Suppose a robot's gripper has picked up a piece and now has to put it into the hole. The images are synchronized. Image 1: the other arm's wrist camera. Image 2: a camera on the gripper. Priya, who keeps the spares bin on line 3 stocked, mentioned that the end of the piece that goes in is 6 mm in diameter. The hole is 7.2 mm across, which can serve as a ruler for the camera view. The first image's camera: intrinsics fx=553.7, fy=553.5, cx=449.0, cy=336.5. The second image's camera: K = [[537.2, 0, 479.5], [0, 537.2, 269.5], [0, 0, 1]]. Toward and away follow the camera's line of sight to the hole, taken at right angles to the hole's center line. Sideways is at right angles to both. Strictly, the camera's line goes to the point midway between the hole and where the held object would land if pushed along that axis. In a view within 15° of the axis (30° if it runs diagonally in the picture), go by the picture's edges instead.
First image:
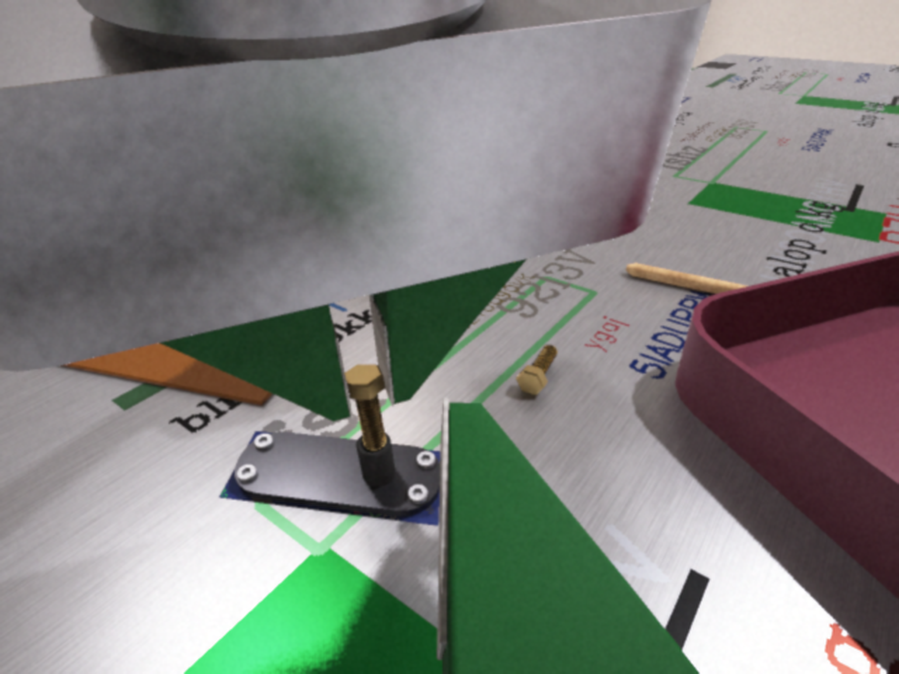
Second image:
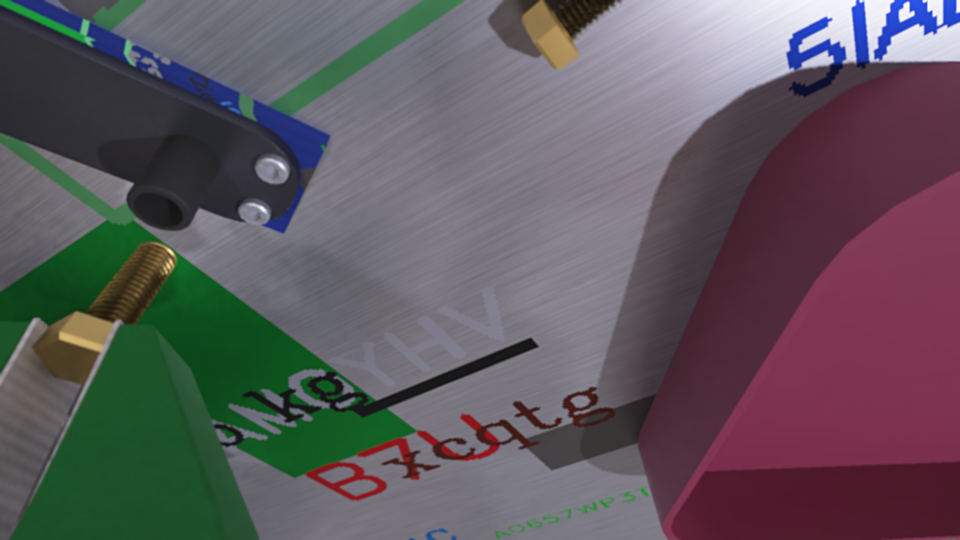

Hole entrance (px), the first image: (373, 442)
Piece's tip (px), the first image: (375, 442)
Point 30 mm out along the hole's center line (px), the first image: (358, 362)
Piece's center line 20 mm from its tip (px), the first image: (363, 381)
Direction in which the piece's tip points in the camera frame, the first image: [0.07, 0.85, 0.52]
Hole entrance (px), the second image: (159, 210)
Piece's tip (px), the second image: (157, 255)
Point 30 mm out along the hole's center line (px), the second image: (59, 375)
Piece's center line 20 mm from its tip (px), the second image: (88, 350)
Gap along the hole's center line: 5.2 mm
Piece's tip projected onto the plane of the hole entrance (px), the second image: (170, 232)
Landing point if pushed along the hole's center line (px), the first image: (377, 455)
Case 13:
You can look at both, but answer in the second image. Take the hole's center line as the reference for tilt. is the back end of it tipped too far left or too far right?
left
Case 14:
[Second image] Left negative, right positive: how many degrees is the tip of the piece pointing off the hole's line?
5.0°
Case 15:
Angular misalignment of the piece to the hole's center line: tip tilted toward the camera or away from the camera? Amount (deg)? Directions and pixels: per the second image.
Away, 6.8 deg
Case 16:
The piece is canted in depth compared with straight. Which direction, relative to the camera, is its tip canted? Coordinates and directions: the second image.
Away from the camera
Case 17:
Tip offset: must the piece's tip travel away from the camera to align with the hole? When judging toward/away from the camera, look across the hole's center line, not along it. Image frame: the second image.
No
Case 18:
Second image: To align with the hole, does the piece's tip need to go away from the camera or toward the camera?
Toward
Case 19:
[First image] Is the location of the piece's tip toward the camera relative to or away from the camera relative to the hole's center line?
Toward
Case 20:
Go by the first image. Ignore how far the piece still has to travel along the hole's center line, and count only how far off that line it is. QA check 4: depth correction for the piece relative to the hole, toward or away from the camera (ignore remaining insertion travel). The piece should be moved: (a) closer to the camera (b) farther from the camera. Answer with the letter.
b
